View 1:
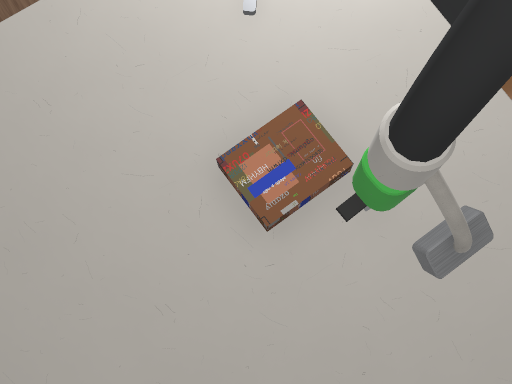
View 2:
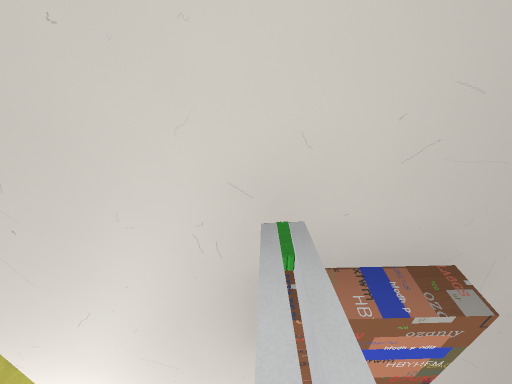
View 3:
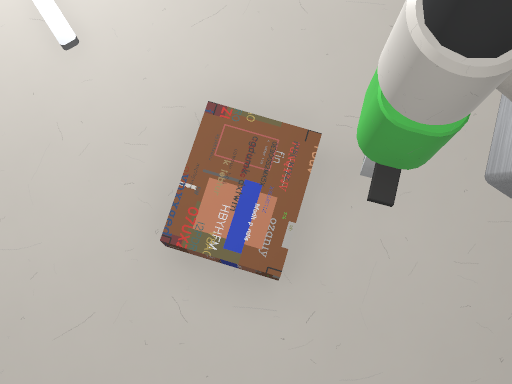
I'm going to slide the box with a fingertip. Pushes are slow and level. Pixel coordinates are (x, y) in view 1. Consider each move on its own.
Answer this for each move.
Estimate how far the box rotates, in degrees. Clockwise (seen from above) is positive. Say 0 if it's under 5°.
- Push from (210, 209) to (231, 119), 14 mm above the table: 33
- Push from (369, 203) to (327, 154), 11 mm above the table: -19
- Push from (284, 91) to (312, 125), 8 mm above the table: 18
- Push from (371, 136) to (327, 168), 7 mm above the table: 10
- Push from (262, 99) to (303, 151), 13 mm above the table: 23
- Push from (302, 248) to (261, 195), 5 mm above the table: 23
